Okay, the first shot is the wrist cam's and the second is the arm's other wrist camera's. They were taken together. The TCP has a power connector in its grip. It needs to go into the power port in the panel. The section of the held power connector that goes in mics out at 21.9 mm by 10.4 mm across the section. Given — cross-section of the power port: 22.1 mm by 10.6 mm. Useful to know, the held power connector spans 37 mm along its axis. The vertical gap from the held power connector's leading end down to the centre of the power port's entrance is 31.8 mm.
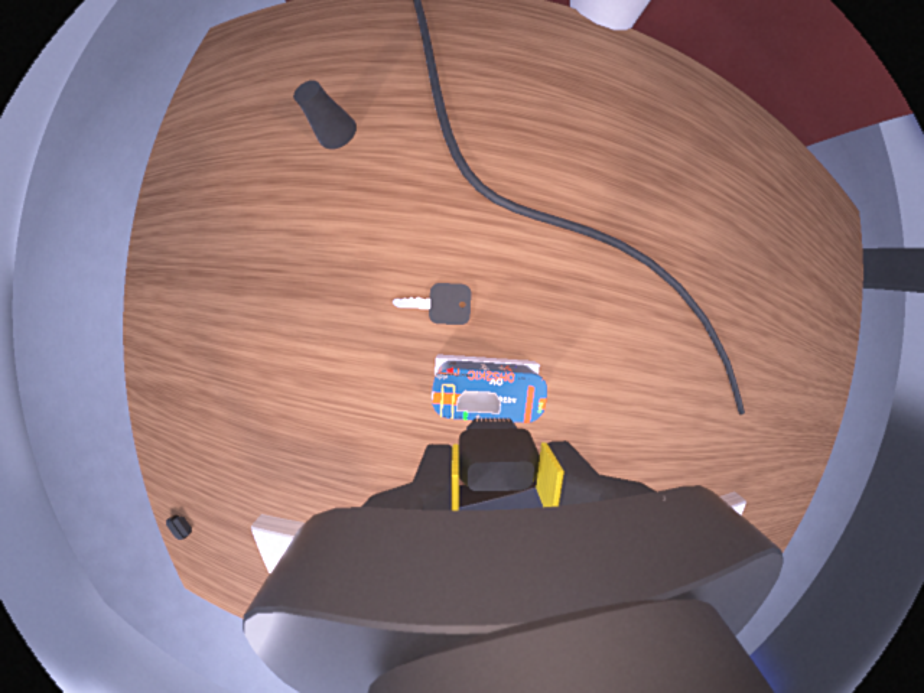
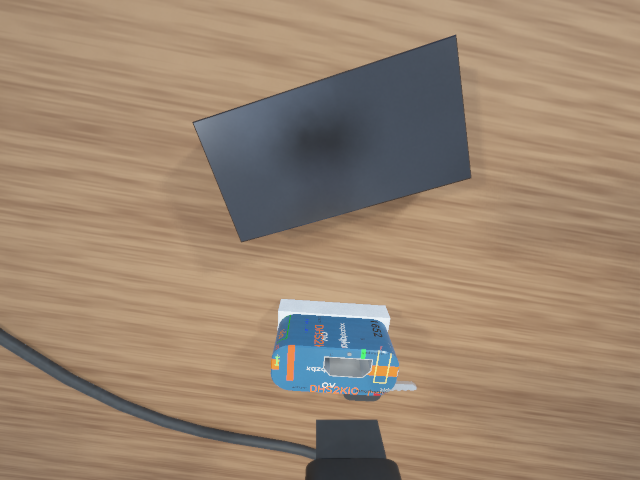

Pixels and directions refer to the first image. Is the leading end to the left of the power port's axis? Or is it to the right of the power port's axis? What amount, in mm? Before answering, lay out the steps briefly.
Leading end at (491, 428), power port at (479, 402)
Gap along the axis ≈ 31.8 mm
Pushed straight in, it lands at (485, 405)
Its miss has a component of 5.6 px to the right
Scale that way ≈ 1.9 px/mm
Offset = 5.6 / 1.9 = 2.9 mm
Answer: Right, 2.9 mm

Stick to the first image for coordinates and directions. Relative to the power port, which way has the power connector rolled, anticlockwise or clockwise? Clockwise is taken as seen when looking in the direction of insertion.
Anticlockwise

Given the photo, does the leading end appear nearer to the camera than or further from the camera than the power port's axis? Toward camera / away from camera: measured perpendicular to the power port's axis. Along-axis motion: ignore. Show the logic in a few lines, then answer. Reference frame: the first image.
The first image: leading end at (491, 428), power port at (479, 402)
The second image: leading end at (346, 430), power port at (347, 367)
Let g be the gap along the axis, d the offset away from the first image's camera, and s the offset to the right in the first image
s ≈ 2.9 mm
In the first image it looks 12.5 mm out along the axis: 0.31 g + 0.95 d - 0.03 s = 12.5
In the second image it looks 20.5 mm out along the axis: 0.7 g - 0.71 d + 0.08 s = 20.5
Solving: g = 31.9 mm, d = 2.9 mm
Answer: Further

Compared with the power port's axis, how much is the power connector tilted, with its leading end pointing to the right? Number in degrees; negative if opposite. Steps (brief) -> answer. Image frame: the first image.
Leading end at (491, 428)
30 mm back along its center line: (498, 465)
If it were straight, that would be at (500, 460)
The difference has a component of 2.5 px to the left
At about 2.87 px/mm, that's 2.5 / 2.87 = 0.9 mm
Its back end leans asin(0.9 / 30) = 2° that way, so its leading end points to the right
Answer: 2

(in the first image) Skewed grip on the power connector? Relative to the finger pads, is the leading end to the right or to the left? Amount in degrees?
Right, 1°

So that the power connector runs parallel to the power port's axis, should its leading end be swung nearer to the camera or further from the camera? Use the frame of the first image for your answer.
Further

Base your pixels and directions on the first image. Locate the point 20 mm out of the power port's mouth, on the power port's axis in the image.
(481, 415)

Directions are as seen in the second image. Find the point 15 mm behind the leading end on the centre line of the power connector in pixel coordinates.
(351, 475)

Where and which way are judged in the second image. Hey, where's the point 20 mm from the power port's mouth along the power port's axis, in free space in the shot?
(352, 405)

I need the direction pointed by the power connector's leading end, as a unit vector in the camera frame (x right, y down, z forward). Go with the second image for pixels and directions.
[-0.01, -0.26, 0.96]

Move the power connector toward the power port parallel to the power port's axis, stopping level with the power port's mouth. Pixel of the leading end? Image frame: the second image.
(340, 364)

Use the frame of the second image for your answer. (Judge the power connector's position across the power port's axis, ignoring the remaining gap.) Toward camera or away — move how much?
2.5 mm away from the camera.

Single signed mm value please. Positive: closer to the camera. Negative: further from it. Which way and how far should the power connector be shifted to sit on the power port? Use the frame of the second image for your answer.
-2.5

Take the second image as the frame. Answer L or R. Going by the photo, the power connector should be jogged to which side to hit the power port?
R

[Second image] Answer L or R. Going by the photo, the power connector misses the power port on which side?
L
